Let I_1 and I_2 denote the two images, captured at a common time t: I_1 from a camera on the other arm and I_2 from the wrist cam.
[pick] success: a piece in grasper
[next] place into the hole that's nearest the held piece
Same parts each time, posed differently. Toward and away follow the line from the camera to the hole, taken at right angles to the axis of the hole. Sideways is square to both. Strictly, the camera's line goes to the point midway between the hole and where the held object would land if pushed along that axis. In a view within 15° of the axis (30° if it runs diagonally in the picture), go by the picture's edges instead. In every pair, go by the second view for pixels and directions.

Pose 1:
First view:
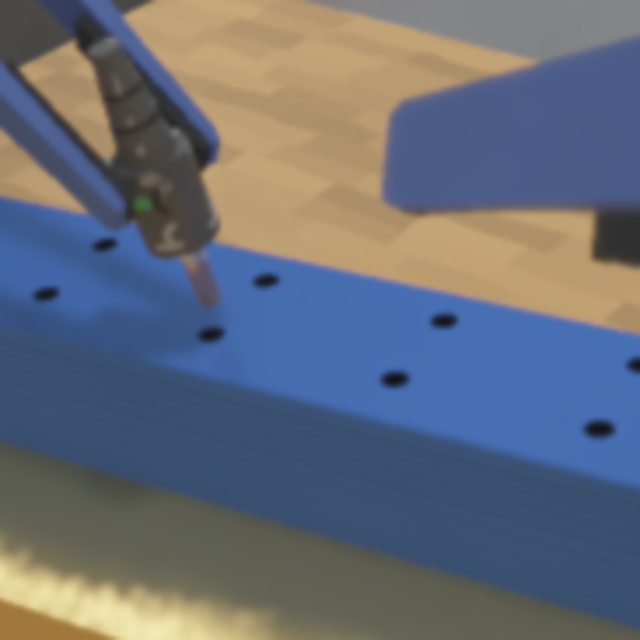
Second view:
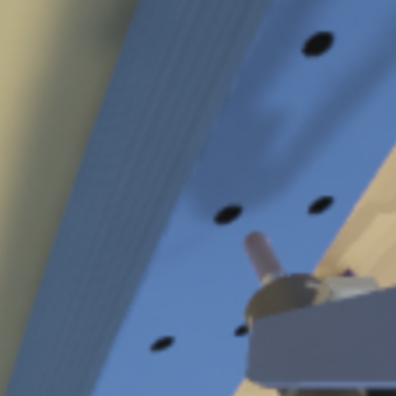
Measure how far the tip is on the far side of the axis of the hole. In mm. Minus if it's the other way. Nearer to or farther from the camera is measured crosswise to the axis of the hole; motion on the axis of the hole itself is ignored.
0.9
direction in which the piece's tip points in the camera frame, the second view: [-0.31, -0.80, 0.51]

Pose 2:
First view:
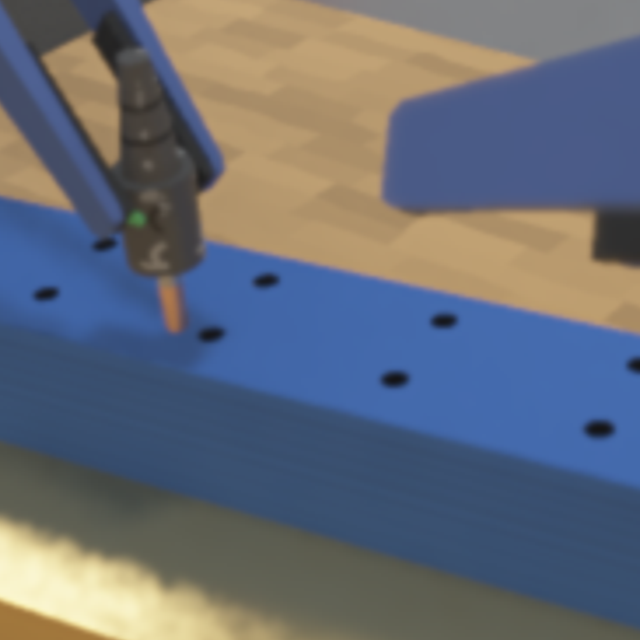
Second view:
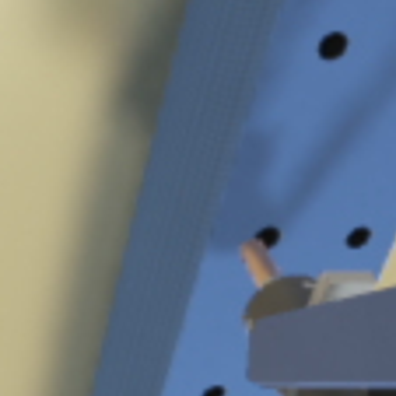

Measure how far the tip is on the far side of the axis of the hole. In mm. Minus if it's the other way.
-4.9
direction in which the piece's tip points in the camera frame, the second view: [-0.34, -0.75, 0.56]

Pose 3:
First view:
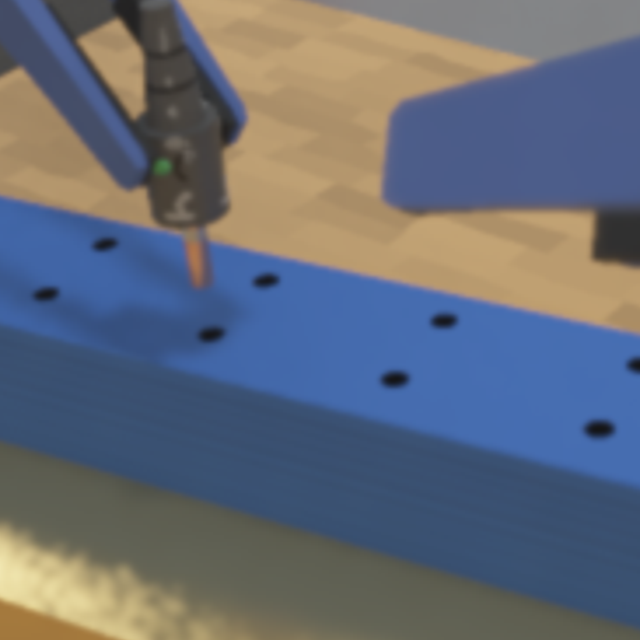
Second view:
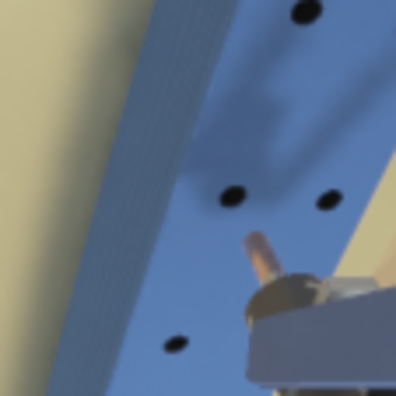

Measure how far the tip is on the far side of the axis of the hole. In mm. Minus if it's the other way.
0.0
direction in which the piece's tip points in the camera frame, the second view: [-0.31, -0.80, 0.51]

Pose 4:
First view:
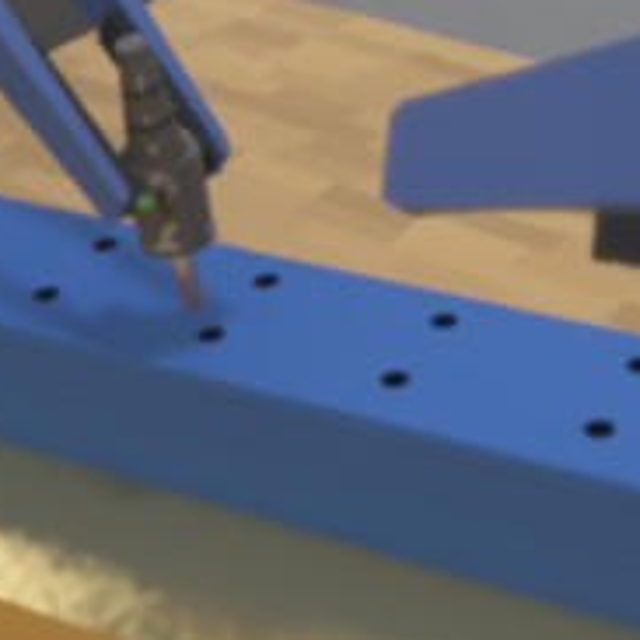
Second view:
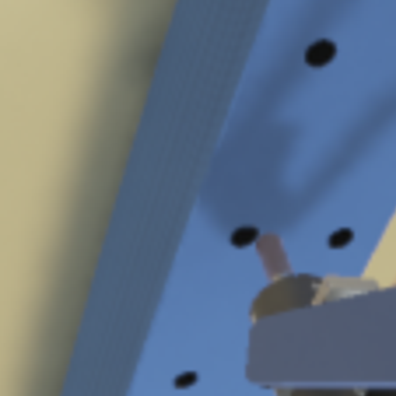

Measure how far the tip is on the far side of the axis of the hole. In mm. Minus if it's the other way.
-1.7
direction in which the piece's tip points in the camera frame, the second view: [-0.23, -0.80, 0.55]

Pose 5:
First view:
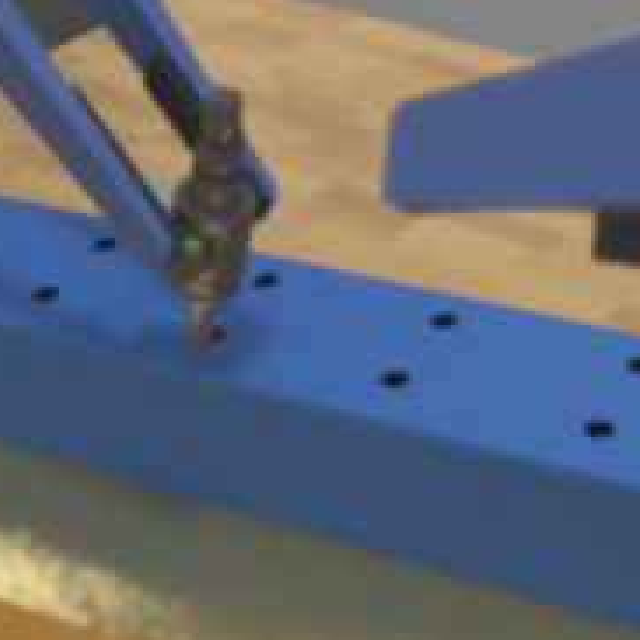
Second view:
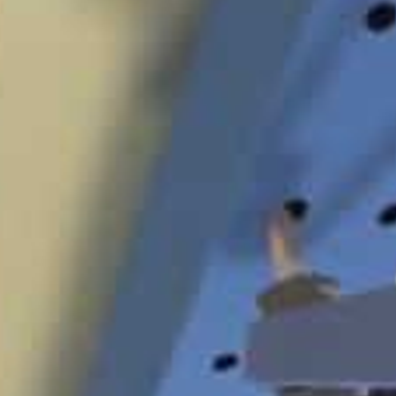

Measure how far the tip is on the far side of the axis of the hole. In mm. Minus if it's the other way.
-2.2
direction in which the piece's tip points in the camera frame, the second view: [-0.21, -0.93, 0.29]
